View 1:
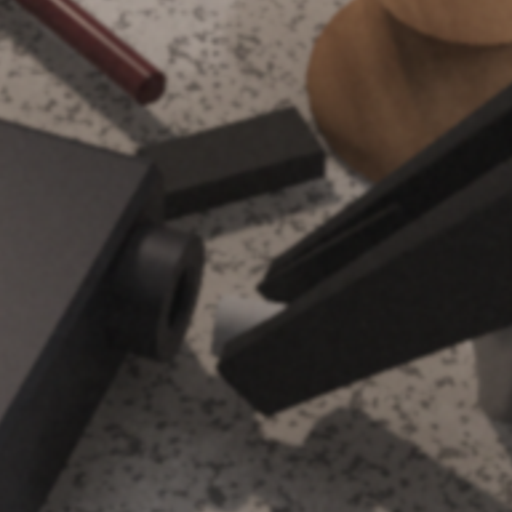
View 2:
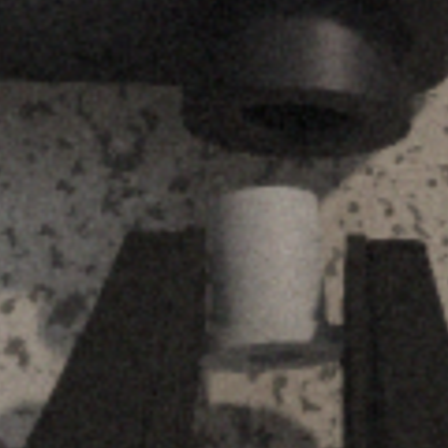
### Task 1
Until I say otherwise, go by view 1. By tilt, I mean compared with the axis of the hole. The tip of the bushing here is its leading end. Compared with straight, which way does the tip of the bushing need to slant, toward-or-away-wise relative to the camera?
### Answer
Away from the camera

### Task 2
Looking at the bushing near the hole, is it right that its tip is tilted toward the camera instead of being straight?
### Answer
Yes

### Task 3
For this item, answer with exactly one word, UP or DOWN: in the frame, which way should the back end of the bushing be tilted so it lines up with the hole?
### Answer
DOWN

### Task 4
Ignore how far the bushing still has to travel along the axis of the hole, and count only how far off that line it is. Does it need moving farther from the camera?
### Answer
Yes.

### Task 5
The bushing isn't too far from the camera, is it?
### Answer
No, it isn't.

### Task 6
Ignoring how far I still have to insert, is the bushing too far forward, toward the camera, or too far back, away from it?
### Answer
It's too far forward.

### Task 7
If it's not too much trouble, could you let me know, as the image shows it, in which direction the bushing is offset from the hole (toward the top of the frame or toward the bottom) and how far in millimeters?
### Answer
Toward the bottom of the frame, 2.6 mm

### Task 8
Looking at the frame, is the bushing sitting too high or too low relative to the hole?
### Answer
Too low

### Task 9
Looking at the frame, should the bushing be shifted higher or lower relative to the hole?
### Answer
Higher
